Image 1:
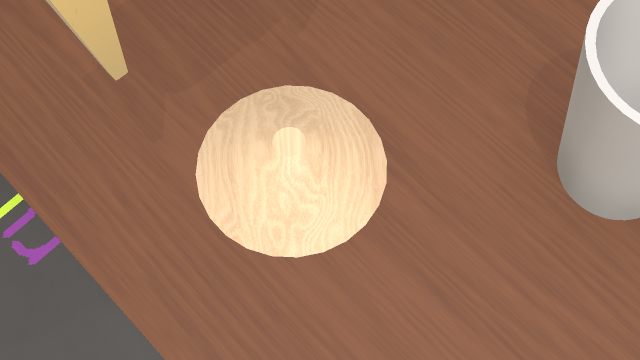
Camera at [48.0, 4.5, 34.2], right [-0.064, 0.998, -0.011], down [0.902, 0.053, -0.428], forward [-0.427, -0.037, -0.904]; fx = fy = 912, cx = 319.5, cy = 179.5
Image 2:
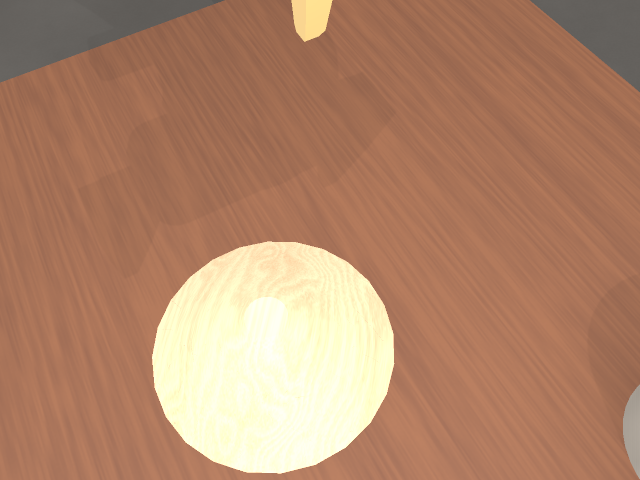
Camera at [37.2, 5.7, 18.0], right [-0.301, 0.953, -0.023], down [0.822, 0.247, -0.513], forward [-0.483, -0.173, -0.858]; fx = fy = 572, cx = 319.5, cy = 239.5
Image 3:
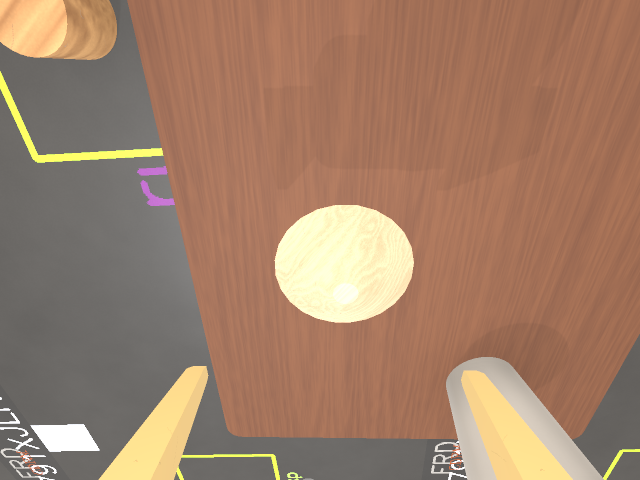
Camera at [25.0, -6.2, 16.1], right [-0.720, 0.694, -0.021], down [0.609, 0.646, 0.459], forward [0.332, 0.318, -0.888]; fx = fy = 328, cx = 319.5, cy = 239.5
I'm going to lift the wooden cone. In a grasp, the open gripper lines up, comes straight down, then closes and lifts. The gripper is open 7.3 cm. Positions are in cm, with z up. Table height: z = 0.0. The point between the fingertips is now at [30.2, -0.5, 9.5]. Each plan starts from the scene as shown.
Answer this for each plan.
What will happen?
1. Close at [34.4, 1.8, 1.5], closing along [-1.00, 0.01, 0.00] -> A finger hits the wooden cone on the way in.
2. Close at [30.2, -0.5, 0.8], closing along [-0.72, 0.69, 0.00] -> It slips out as the fingers close.
